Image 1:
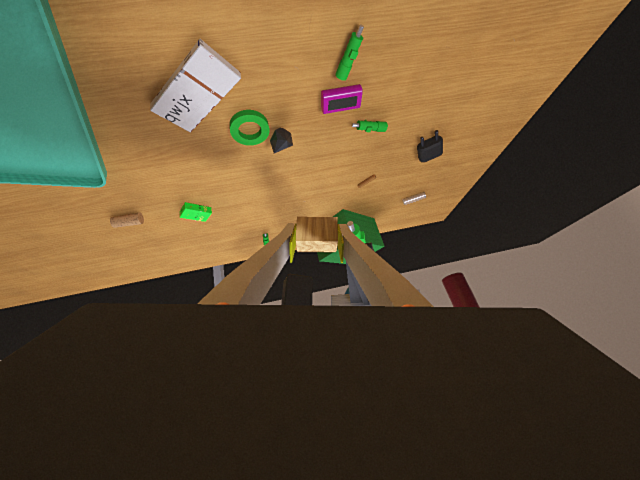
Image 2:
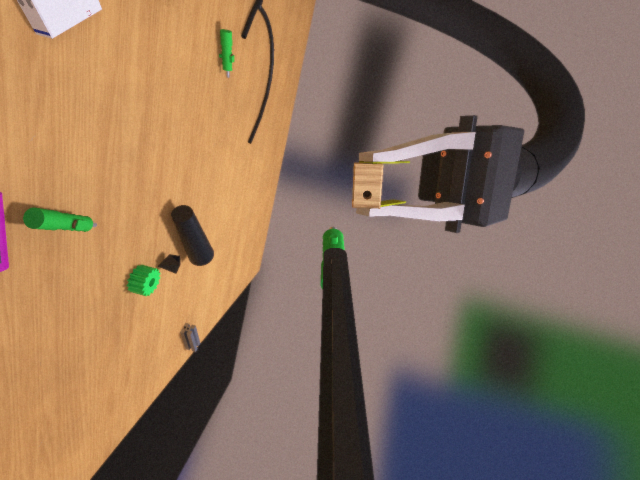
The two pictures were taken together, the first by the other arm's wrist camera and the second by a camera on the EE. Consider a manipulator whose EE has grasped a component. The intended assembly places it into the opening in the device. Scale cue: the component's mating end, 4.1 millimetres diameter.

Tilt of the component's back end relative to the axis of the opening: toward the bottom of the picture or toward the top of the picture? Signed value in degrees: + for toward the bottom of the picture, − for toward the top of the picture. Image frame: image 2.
16
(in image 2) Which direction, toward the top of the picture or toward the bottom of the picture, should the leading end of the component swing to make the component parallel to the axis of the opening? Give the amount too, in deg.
16° down
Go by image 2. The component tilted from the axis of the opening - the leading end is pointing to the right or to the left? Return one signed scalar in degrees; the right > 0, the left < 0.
-6
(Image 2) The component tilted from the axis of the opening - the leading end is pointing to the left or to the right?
left
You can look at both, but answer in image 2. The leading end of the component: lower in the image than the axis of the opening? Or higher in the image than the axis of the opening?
lower
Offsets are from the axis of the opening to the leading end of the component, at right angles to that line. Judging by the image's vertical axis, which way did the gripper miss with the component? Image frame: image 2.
Down
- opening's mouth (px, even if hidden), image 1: (323, 241)
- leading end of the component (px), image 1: (350, 223)
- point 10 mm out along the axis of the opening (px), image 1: (323, 247)
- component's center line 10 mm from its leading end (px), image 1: (352, 231)
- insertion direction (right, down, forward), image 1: [0.02, -0.42, -0.91]
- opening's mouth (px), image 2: (367, 195)
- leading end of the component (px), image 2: (332, 229)
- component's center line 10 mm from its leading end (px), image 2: (333, 239)
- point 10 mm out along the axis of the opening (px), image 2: (367, 197)
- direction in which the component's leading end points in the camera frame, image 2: [0.00, -0.54, 0.84]
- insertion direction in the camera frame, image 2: [0.10, -0.28, 0.95]
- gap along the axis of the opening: 8.8 mm
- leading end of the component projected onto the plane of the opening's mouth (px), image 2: (334, 225)
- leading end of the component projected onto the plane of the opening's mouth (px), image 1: (351, 216)
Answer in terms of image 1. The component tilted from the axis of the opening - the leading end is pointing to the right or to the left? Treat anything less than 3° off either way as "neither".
left
